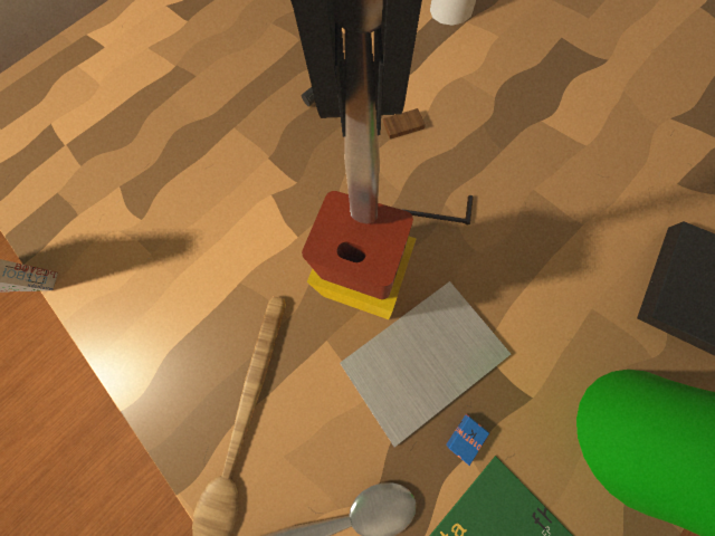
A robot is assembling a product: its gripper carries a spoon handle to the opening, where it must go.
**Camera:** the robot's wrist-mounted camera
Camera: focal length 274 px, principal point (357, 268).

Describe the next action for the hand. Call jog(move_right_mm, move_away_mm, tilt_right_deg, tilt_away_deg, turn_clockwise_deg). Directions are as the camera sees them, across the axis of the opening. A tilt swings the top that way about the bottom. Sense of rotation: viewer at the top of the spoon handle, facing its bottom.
jog(-8.3, -14.5, -2, -5, 4)
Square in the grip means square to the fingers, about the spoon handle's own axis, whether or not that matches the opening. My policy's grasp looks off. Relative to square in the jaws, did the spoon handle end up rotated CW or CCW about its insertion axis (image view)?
CW
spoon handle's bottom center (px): (364, 219)
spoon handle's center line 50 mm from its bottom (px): (361, 129)
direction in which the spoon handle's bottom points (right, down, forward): [0.04, 0.36, 0.93]
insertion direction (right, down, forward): [0.07, 0.27, 0.96]
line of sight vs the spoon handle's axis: 31°
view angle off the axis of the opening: 20°
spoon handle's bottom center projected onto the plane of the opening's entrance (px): (364, 219)
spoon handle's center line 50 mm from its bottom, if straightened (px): (356, 142)
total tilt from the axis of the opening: 6°
